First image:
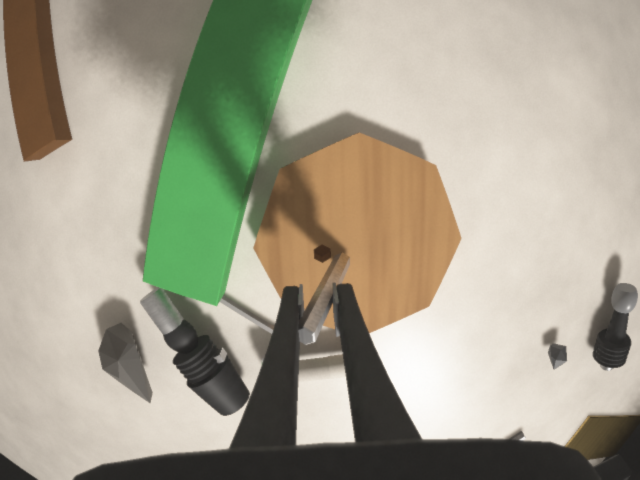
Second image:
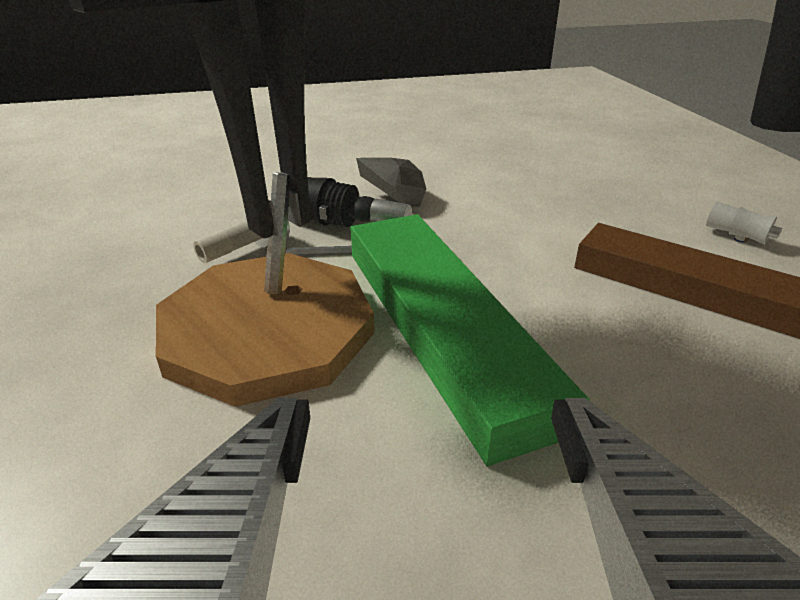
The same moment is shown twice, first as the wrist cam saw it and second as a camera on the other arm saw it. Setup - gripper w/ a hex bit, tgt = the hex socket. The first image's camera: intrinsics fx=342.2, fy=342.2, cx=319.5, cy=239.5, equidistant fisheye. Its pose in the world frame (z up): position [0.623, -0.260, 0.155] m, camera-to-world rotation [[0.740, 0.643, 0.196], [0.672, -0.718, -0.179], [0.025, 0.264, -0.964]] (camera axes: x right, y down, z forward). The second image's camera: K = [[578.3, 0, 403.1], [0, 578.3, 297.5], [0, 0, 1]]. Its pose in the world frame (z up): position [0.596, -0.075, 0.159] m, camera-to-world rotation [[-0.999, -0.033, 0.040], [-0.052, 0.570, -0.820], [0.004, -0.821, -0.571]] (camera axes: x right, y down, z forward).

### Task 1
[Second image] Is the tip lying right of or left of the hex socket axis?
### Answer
Left

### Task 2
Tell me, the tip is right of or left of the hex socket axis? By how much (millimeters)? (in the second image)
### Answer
Left, 9.1 mm

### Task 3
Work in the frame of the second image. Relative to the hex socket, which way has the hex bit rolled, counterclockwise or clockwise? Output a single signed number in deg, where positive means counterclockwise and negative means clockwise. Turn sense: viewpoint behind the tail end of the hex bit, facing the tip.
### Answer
0

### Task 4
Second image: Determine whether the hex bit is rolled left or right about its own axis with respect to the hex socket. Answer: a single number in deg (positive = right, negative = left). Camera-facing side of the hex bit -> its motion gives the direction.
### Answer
0

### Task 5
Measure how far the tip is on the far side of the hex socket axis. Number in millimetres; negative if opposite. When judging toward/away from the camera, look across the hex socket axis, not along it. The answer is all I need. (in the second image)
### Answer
-1.6

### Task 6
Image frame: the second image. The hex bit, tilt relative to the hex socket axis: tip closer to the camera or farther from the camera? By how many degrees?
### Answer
Closer, 17°

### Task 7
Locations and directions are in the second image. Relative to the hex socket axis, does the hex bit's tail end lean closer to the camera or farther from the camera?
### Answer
Farther

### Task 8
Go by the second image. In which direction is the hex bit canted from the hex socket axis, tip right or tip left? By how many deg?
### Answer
Left, 12°

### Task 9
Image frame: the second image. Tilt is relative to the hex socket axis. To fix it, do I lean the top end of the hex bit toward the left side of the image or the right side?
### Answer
Left side
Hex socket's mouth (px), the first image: (322, 253)
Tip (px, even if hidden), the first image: (342, 259)
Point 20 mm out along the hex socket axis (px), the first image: (323, 269)
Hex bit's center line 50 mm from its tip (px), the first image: (307, 330)
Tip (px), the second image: (272, 292)
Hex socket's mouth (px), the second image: (293, 290)
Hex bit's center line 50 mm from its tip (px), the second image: (281, 180)
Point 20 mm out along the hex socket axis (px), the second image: (288, 252)
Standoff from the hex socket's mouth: 1.3 mm
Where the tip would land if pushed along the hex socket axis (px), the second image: (273, 294)
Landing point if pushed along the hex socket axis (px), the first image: (342, 258)
